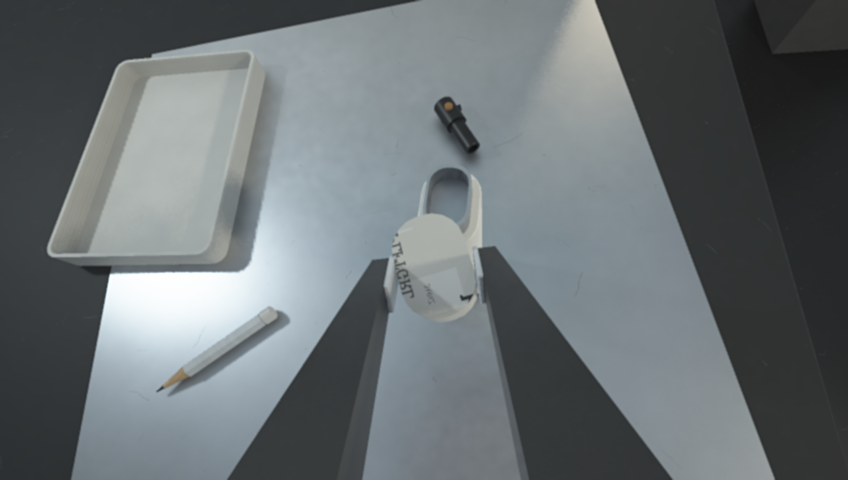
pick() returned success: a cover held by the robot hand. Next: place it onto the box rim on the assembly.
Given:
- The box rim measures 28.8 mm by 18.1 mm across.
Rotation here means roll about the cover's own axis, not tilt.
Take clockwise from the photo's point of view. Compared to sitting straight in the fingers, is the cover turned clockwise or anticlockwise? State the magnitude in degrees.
Anticlockwise, 10 degrees
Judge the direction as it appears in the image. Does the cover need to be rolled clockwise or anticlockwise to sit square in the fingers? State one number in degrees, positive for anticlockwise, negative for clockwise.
-10
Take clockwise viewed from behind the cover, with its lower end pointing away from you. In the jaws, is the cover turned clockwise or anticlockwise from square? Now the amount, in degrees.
Anticlockwise, 10 degrees
